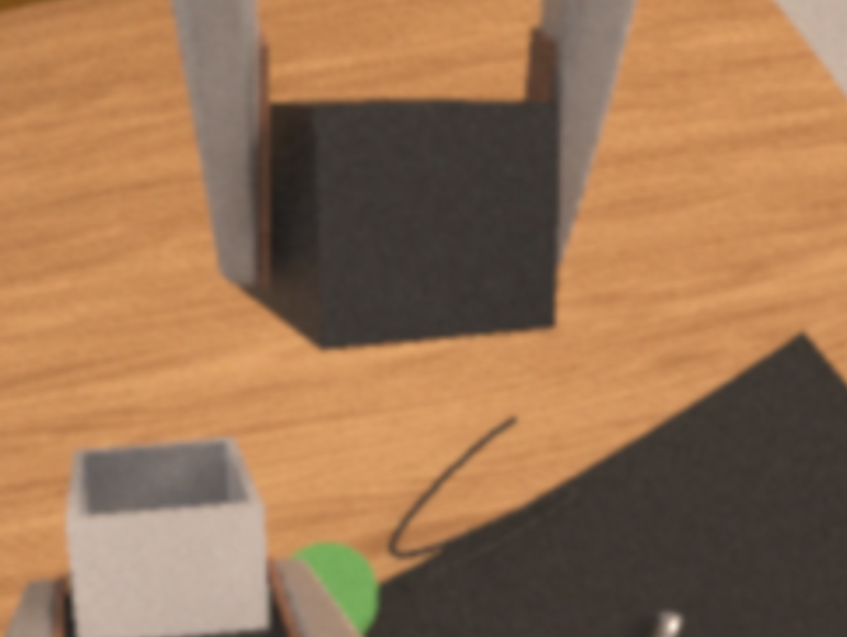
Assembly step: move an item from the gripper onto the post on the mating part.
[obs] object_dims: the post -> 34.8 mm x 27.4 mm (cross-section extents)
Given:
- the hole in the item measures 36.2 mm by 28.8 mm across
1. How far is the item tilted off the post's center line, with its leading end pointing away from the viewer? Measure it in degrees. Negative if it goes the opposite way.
3

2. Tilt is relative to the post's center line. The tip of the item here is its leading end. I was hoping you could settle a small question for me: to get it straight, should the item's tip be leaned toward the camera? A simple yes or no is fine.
Yes

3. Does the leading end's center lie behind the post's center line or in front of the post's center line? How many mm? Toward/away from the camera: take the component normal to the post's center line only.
11.0 mm in front

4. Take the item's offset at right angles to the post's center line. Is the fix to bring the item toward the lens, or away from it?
Away from the lens, 11.0 mm.

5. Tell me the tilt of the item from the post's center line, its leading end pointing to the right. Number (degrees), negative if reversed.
-2

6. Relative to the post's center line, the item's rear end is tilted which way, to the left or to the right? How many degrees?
2° right

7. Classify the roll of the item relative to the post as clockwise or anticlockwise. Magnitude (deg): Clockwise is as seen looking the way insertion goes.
7° anticlockwise

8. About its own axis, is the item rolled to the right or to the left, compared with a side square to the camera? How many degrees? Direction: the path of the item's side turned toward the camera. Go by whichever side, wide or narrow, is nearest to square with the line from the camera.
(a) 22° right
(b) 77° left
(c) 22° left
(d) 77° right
a

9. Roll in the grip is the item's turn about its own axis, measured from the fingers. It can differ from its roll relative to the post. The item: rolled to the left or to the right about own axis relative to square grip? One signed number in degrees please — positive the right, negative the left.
11
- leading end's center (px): (383, 307)
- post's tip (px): (158, 475)
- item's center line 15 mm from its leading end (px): (382, 197)
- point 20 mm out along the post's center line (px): (149, 348)
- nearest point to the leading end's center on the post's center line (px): (146, 308)
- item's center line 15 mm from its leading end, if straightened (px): (378, 197)
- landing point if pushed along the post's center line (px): (387, 488)
